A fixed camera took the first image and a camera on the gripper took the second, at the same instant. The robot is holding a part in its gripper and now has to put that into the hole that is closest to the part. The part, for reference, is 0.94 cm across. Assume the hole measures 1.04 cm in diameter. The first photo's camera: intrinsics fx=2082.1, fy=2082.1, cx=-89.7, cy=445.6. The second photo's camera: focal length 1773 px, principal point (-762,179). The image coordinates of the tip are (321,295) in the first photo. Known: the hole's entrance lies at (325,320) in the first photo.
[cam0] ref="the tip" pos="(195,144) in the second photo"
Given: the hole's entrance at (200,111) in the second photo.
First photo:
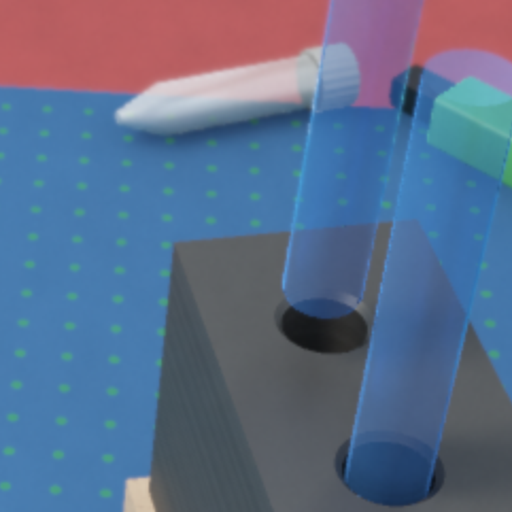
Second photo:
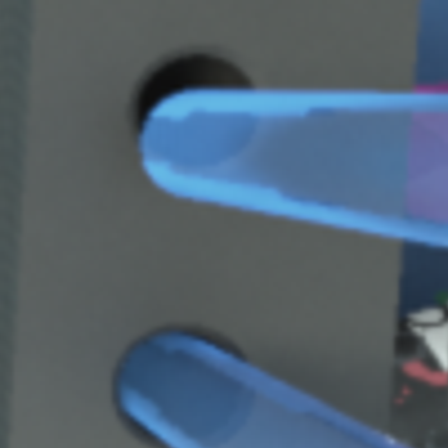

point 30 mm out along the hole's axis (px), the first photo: (360,115)
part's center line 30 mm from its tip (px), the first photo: (362,77)
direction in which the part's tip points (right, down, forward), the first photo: [-0.01, 0.74, 0.68]
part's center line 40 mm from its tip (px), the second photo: (403,165)
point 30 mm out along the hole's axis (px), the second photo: (327,127)
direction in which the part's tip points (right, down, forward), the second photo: [0.19, -0.05, 0.98]
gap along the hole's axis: 6.4 mm
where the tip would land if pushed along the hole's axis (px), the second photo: (173,140)
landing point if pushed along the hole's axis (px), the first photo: (314,336)
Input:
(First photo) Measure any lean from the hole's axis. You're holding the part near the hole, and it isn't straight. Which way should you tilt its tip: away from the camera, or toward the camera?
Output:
away
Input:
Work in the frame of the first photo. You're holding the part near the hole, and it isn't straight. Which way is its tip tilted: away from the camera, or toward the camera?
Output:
toward
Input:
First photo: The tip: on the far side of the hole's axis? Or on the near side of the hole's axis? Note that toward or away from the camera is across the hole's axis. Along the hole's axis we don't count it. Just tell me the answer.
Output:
near side
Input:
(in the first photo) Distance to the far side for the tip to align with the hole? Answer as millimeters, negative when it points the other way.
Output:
3.3
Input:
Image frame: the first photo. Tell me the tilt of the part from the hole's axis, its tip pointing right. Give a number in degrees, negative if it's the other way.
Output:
-1
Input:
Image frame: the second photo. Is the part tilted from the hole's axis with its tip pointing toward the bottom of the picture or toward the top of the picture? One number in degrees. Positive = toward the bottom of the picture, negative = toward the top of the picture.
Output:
1
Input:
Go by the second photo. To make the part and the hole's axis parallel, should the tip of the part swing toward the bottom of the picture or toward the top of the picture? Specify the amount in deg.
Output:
up, 1°
